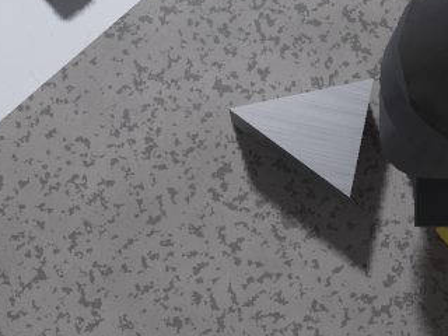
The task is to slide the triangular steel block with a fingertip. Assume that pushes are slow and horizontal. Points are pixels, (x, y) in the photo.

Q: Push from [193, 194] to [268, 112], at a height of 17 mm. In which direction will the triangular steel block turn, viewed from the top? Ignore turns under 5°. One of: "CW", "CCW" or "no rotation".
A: CW
